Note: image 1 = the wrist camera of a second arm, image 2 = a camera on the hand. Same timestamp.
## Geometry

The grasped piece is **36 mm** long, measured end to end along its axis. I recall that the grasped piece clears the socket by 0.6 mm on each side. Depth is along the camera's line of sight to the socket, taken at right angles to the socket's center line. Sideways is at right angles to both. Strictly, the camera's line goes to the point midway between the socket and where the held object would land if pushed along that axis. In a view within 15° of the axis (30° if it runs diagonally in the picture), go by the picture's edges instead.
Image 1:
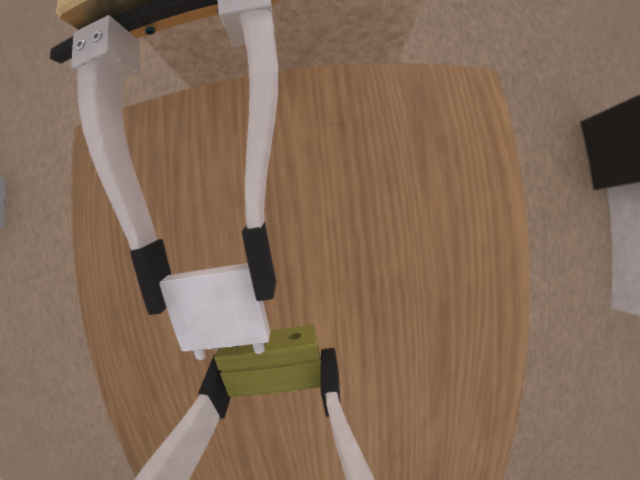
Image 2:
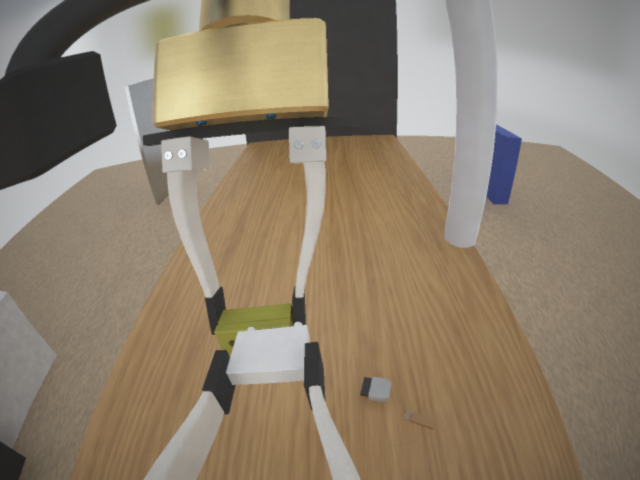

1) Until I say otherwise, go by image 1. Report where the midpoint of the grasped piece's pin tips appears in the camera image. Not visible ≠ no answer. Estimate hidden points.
(229, 355)
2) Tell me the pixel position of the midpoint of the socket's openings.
(265, 340)
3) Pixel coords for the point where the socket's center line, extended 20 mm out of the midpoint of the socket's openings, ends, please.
(254, 297)
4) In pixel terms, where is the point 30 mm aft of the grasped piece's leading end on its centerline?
(209, 286)
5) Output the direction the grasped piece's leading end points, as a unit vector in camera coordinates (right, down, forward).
[0.15, 0.97, 0.21]
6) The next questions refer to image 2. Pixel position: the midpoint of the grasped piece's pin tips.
(274, 327)
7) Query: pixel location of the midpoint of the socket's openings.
(254, 342)
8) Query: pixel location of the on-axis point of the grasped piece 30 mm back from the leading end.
(268, 368)
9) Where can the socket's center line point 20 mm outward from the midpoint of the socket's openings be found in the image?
(248, 368)
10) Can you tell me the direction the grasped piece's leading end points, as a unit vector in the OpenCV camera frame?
[-0.03, -0.39, 0.92]
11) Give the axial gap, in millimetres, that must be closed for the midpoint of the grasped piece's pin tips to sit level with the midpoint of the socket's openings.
0.8 mm
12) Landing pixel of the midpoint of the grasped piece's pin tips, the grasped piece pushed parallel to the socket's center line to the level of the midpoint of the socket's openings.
(274, 326)
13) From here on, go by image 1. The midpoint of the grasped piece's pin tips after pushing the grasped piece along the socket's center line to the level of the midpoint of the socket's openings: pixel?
(230, 356)
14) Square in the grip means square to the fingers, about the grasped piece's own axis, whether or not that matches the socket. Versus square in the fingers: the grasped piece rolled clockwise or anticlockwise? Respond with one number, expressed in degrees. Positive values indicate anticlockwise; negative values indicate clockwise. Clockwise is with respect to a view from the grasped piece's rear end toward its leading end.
0.0
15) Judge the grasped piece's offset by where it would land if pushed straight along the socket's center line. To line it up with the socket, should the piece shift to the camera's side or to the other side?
the other side
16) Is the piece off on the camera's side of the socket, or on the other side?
the camera's side
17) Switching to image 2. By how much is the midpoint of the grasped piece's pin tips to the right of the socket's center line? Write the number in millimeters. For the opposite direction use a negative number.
+9.1
